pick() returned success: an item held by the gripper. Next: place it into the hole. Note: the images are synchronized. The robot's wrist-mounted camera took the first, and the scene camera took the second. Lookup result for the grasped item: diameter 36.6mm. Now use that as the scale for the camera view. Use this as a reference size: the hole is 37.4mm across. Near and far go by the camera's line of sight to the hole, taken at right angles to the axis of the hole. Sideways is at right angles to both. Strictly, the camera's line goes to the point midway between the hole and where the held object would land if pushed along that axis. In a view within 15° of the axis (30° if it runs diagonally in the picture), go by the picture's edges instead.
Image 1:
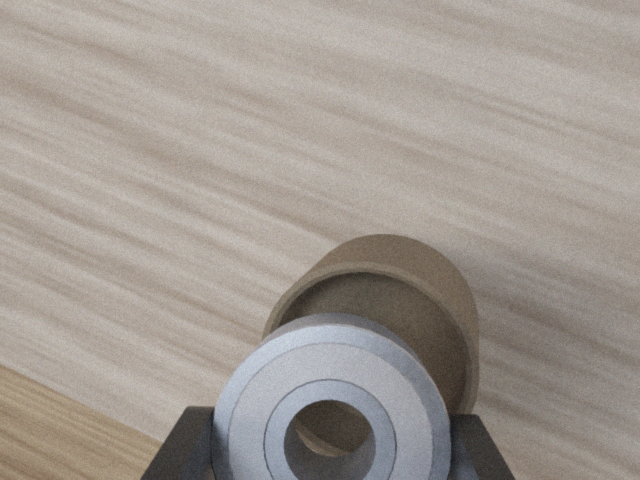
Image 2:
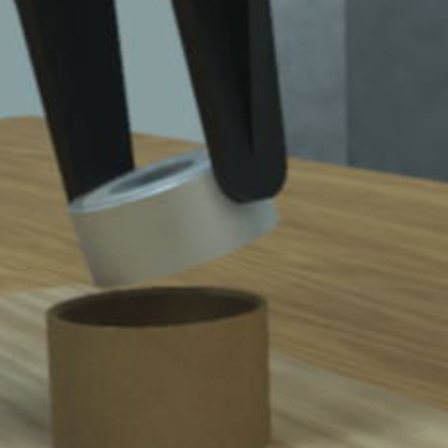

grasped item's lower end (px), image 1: (333, 416)
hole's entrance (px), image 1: (364, 369)
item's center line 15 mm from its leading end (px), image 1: (329, 444)
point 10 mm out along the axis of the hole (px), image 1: (354, 392)
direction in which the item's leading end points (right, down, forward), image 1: [0.06, 0.02, 1.00]
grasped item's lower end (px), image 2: (185, 250)
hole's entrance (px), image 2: (155, 306)
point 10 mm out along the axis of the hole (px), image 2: (153, 254)
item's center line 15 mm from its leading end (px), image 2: (159, 176)
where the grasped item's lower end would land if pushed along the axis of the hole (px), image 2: (187, 304)
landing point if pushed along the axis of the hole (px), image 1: (345, 391)
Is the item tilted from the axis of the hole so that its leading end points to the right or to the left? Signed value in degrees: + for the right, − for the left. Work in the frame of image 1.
-5.4
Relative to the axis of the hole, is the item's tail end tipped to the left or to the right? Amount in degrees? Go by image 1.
right, 5.4°
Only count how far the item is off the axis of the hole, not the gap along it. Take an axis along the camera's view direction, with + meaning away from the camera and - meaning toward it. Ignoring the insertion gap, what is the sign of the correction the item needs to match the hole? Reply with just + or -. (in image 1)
-
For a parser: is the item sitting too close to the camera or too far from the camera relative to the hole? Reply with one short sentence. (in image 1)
It is too far from the camera.
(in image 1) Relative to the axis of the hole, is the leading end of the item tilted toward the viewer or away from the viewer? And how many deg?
away, 16.0°
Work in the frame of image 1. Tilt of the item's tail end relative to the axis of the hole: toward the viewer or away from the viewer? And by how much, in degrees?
toward, 16.0°
